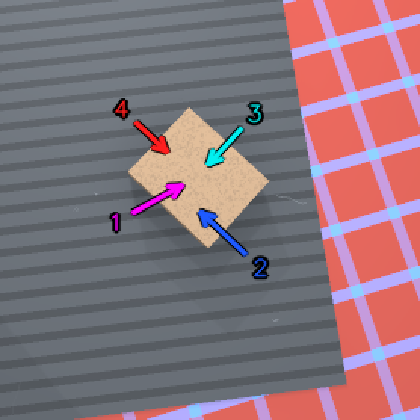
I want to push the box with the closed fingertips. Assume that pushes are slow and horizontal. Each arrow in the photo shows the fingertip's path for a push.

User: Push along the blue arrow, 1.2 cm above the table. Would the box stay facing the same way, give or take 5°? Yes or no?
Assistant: No
